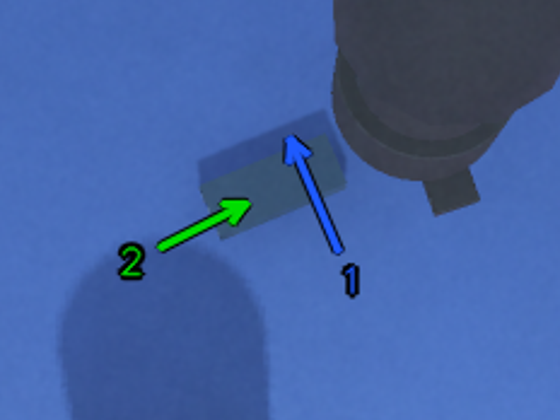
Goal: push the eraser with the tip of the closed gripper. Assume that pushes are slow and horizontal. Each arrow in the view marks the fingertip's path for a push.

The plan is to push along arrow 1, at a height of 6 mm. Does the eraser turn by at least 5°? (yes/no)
yes
